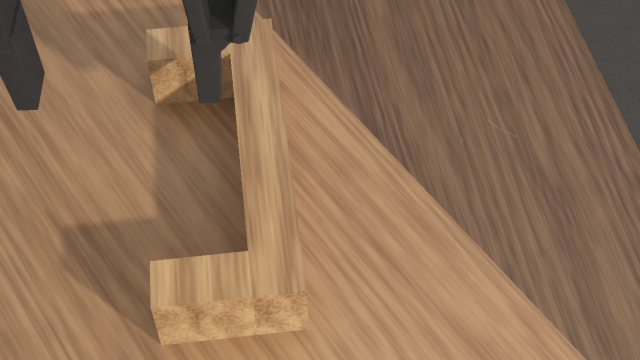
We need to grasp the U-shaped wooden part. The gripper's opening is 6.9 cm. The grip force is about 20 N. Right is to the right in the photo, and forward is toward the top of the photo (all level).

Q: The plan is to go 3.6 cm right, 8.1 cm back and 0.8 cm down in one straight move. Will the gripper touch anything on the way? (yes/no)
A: no
